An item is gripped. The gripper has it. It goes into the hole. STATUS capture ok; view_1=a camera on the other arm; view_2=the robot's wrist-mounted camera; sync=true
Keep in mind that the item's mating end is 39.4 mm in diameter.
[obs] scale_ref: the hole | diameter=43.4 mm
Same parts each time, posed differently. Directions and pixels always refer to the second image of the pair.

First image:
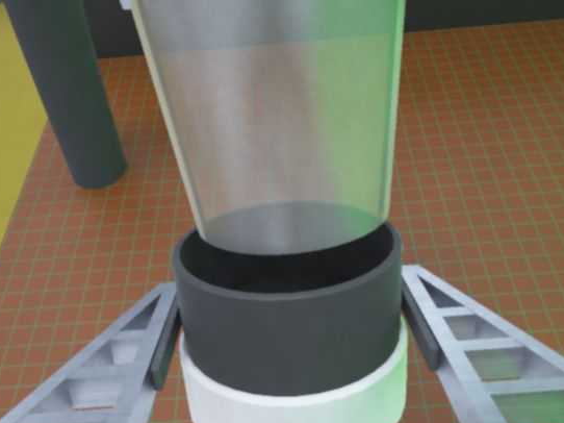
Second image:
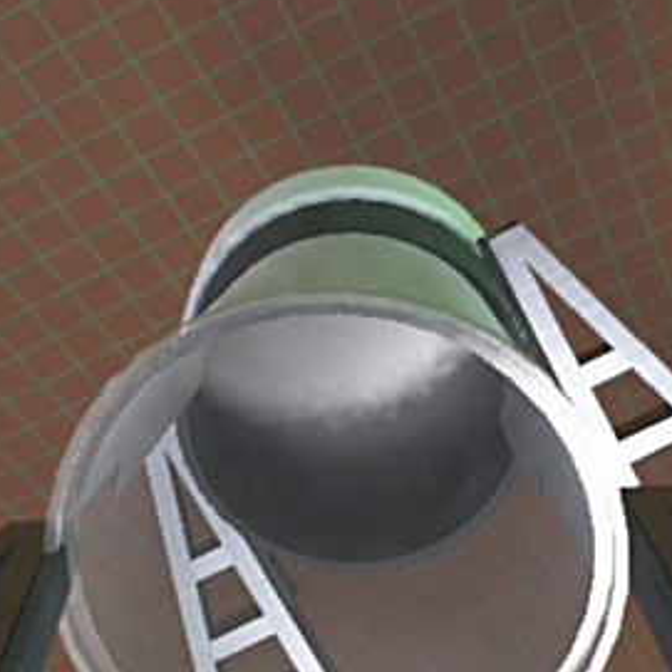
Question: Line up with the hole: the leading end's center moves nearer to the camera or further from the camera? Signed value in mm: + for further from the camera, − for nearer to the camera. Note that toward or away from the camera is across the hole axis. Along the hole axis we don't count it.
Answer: 4.6
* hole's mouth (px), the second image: [355, 411]
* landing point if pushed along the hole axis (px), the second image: [351, 378]

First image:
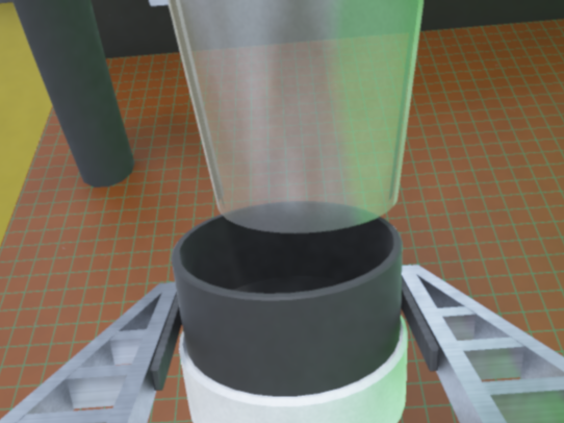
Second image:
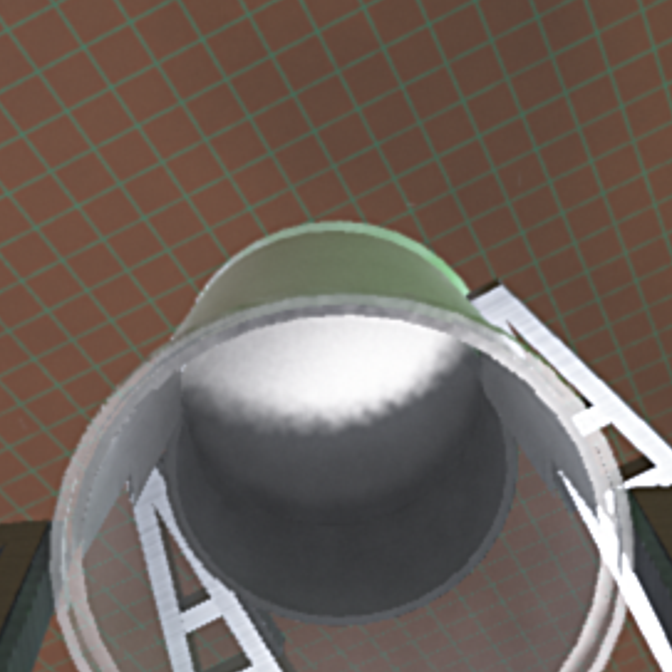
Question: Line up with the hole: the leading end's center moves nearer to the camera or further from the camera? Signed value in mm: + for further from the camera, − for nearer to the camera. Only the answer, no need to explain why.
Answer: 13.6
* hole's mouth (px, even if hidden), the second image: [341, 471]
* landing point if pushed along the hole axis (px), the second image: [331, 373]

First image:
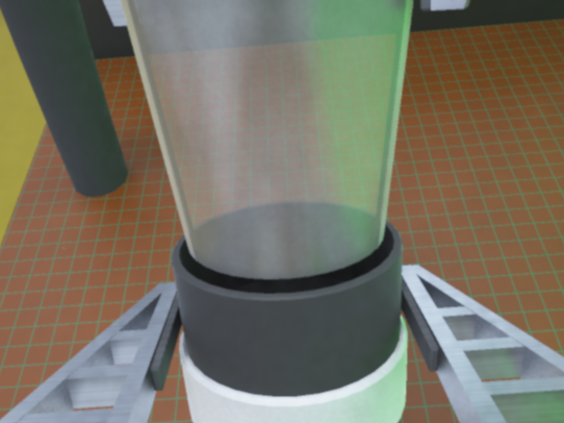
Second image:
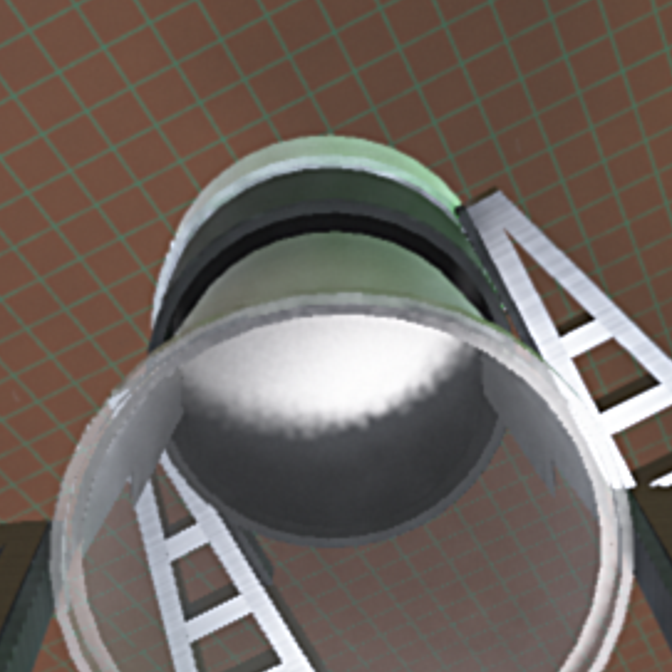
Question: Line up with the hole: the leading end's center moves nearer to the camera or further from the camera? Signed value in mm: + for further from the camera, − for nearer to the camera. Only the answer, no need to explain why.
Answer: 0.0
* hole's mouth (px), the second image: [332, 382]
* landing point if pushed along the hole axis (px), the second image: [332, 382]

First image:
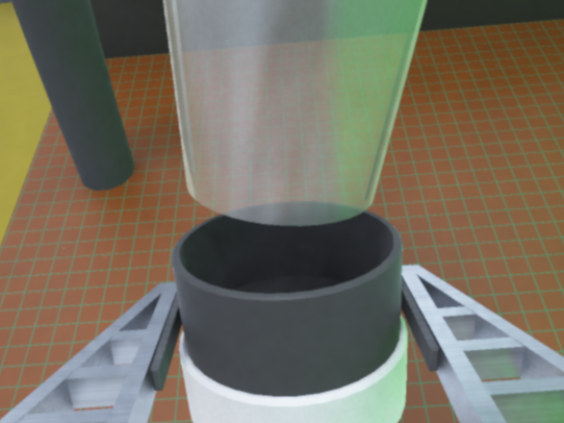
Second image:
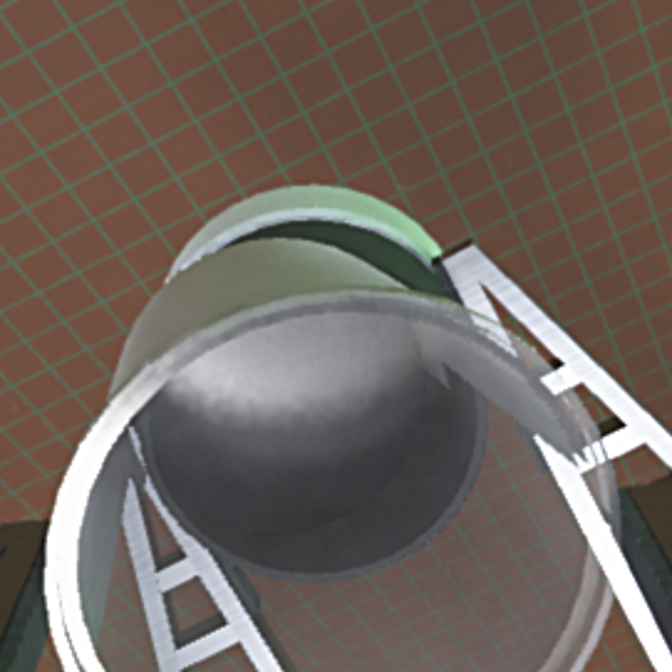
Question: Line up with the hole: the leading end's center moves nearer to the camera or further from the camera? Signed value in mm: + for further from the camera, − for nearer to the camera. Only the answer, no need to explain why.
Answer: 7.9
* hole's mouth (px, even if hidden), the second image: [313, 428]
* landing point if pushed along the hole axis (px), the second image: [278, 371]
